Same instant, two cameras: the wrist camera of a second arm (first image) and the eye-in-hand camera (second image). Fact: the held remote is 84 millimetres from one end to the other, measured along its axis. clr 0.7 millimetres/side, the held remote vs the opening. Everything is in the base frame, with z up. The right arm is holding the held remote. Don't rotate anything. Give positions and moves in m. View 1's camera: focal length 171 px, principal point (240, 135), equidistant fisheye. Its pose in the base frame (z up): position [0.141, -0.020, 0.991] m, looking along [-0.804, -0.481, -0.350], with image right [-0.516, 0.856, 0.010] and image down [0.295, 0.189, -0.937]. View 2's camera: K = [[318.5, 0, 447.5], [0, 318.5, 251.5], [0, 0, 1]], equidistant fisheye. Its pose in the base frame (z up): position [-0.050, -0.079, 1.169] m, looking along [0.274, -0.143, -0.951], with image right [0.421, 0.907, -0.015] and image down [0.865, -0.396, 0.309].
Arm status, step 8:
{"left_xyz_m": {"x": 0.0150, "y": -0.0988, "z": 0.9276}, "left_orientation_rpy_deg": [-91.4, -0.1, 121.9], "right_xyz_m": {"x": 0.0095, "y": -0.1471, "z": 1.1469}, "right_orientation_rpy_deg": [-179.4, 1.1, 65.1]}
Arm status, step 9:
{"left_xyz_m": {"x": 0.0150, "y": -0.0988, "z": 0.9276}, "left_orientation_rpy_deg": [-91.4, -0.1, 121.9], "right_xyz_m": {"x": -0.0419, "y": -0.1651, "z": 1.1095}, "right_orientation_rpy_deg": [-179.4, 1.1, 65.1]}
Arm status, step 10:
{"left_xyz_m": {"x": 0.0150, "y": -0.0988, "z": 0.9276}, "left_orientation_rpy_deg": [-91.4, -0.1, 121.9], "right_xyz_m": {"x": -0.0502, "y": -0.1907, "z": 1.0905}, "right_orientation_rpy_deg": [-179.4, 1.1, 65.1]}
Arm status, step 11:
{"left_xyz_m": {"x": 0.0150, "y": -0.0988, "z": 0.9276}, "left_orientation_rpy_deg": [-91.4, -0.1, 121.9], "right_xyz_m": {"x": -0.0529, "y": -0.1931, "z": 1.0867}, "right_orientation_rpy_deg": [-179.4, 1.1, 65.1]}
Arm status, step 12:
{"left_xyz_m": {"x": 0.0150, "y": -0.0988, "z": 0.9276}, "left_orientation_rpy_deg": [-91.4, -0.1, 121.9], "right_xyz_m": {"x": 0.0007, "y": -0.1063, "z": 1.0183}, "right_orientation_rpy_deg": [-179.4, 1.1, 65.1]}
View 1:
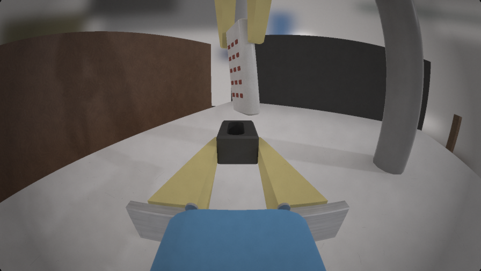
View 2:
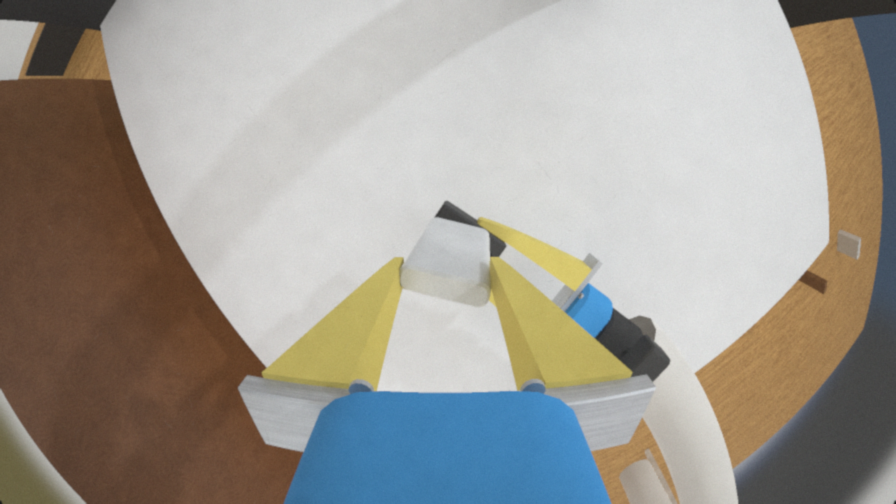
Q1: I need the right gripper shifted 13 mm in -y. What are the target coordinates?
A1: {"x": 0.0007, "y": -0.1193, "z": 1.0183}
